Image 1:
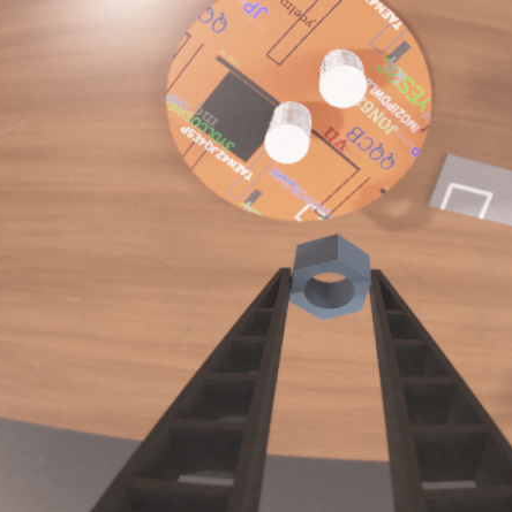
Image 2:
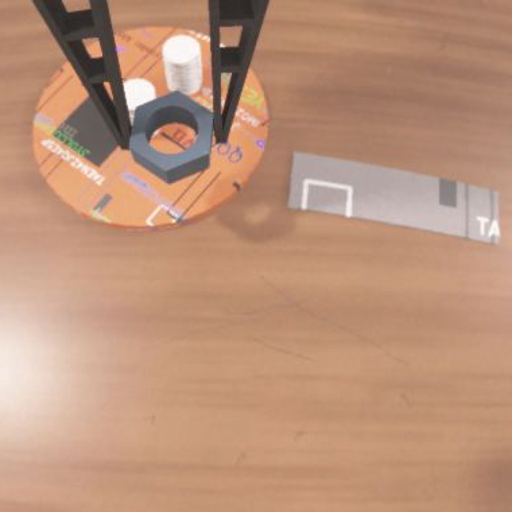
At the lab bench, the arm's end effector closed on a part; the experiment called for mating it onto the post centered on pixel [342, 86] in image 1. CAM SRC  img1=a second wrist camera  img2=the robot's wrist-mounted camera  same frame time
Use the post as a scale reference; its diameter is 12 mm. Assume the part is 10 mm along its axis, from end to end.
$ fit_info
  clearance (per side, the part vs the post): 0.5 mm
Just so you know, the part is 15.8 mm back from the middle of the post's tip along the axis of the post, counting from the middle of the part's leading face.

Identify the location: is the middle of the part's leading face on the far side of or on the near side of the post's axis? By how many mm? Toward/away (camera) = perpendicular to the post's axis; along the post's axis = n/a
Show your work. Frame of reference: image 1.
Image 1: leading end at (329, 264), post at (342, 86)
Image 2: leading end at (174, 145), post at (181, 48)
Let g be the gap along the axis, d the offset away from image 1's camera, and s the offset to the right in image 1
s ≈ -3.7 mm
In image 1 it looks 46.6 mm out along the axis: 0.28 g + 0.96 d + 0.05 s = 46.6
In image 2 it looks -25.0 mm out along the axis: 0.62 g - 0.79 d - 0.01 s = -25.0
Solving: g = 15.8 mm, d = 44.1 mm
=> far side, 44.1 mm
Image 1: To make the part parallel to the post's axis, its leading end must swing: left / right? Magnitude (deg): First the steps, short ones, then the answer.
Leading end at (329, 264)
10 mm back along its center line: (329, 291)
If it were straight, that would be at (329, 288)
The difference has a component of 0.0 px right
At about 3.95 px/mm, that's 0.0 / 3.95 = 0.0 mm
Its tail end leans asin(0.0 / 10) = 0° that way
=> 0°
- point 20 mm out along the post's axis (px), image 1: (344, 112)
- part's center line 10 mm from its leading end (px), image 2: (171, 129)
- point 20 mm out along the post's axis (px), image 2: (176, 7)
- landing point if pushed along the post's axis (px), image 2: (178, 171)
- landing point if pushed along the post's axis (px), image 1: (330, 232)
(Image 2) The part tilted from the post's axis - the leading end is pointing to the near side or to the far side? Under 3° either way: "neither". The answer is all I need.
far side
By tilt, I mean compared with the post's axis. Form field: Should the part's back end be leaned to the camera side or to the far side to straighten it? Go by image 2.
The back end should be leaned 5° to the far side.
